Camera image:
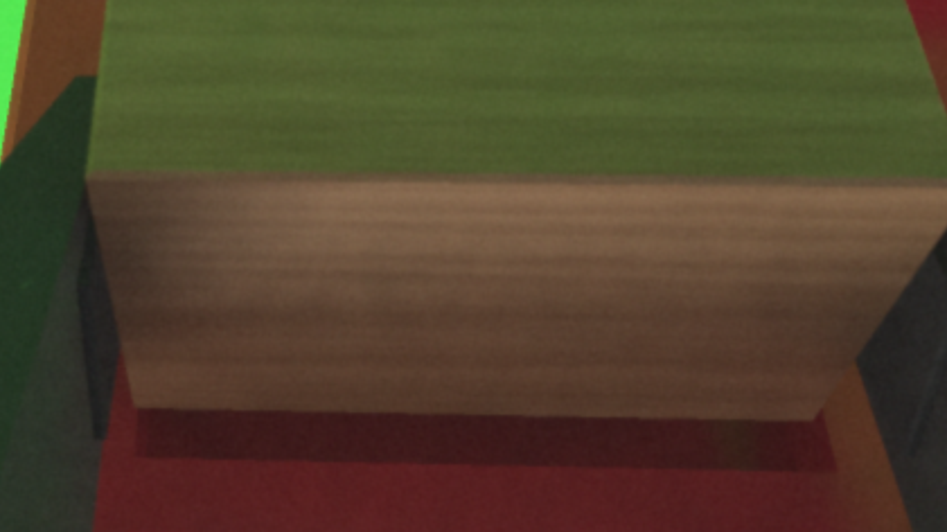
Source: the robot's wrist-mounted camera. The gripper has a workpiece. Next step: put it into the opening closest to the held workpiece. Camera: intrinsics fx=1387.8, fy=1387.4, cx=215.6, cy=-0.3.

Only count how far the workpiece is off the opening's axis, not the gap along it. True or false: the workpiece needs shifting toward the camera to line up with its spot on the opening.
True

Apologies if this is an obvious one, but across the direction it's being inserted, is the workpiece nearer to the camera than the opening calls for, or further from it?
further

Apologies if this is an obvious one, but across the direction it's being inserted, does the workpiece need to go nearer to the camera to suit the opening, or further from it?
nearer

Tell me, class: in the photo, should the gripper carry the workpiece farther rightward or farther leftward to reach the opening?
It should carry it farther rightward.

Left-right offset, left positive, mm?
1 mm
